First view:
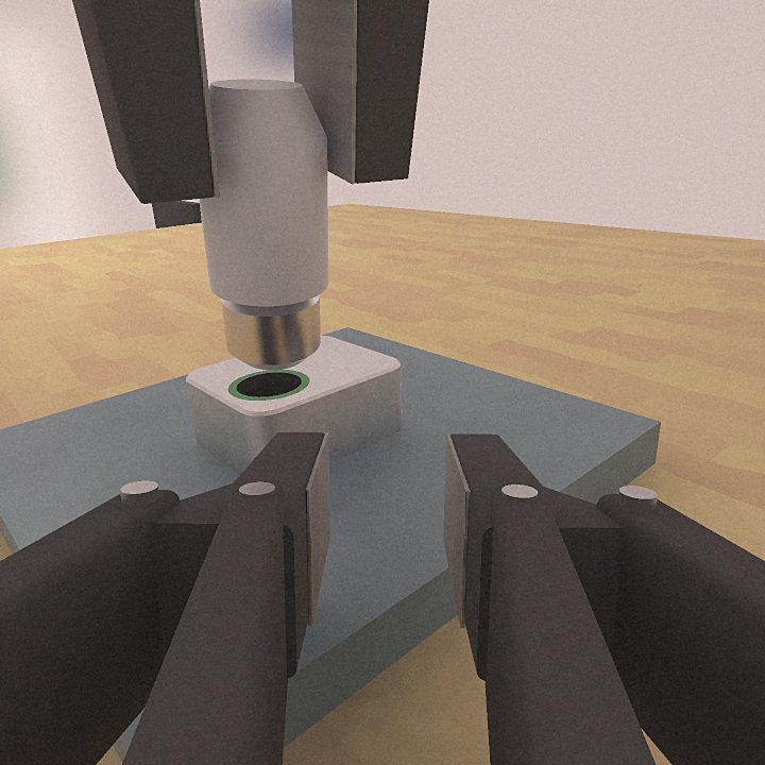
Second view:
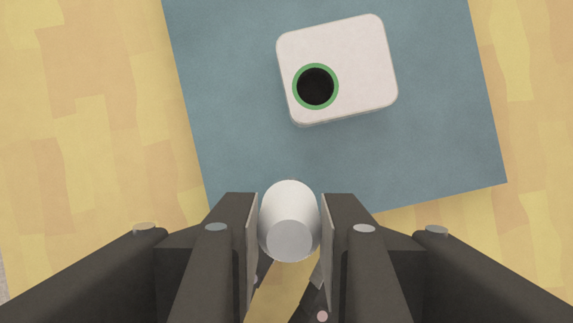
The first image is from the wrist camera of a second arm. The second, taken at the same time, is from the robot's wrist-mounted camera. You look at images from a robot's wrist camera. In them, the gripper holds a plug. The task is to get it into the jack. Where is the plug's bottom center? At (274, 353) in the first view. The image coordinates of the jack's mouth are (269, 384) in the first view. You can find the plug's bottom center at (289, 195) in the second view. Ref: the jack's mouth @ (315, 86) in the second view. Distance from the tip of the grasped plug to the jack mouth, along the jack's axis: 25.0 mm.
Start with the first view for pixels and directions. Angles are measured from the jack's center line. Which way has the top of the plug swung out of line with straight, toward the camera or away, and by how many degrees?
Toward the camera, 10°

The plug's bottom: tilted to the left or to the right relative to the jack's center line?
Left

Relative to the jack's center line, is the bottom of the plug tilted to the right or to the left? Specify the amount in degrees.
3° left

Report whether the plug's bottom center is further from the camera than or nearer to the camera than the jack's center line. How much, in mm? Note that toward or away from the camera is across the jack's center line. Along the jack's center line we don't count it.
49.1 mm nearer

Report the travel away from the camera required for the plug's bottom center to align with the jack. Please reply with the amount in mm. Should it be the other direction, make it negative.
49.1
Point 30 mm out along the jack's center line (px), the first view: (255, 273)
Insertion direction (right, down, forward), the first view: [0.05, 0.93, 0.38]
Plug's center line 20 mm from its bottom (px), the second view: (289, 212)
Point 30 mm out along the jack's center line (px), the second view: (321, 71)
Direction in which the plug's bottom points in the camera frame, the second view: [0.01, -0.20, 0.98]
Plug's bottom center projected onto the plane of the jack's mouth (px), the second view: (288, 189)
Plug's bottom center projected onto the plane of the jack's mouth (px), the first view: (289, 473)

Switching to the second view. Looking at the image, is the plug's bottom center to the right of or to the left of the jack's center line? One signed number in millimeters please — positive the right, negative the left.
-12.2

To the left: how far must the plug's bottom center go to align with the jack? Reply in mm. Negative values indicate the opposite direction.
-12.2
